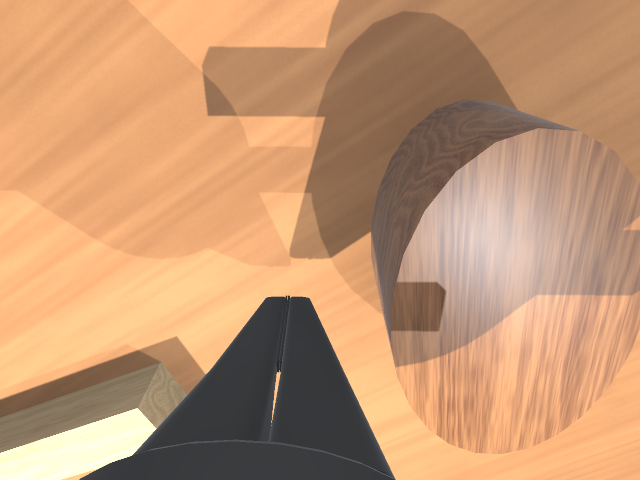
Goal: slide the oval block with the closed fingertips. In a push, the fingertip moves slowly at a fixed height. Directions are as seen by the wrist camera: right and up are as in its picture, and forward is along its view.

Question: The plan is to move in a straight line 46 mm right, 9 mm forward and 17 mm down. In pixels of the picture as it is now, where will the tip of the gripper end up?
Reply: (426, 347)

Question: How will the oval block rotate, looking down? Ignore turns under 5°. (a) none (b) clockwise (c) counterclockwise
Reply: c
